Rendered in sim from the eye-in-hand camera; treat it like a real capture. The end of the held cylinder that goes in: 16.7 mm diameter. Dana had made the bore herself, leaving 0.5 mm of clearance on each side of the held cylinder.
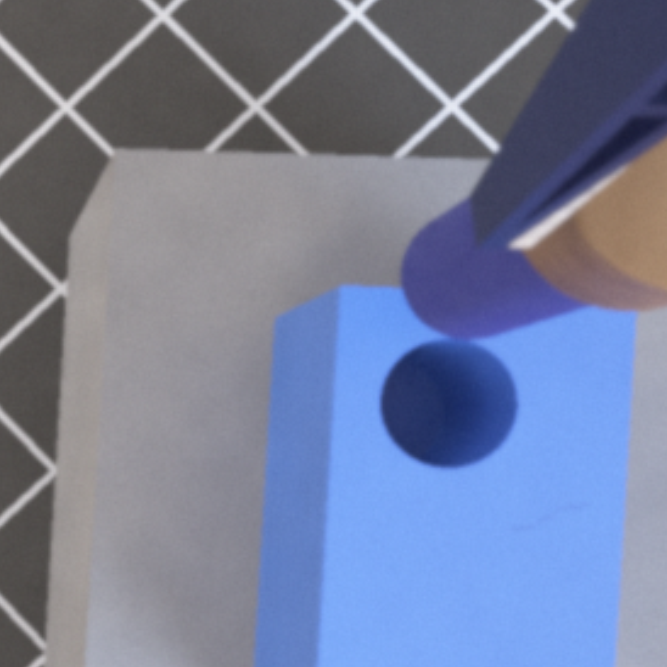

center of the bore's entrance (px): (448, 403)
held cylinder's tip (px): (470, 274)
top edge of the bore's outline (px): (448, 338)
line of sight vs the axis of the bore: 15°
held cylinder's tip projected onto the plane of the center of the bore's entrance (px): (435, 287)
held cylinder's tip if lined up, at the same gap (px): (484, 398)

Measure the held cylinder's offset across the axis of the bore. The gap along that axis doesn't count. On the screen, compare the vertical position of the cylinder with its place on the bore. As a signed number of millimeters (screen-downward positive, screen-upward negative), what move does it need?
+15.6 mm

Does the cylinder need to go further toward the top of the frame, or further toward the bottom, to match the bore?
Further toward the bottom

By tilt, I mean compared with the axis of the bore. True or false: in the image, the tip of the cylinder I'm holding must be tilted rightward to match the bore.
False

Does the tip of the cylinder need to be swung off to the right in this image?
No.

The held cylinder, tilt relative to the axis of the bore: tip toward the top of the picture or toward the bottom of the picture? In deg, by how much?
0°
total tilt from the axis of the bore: 3°
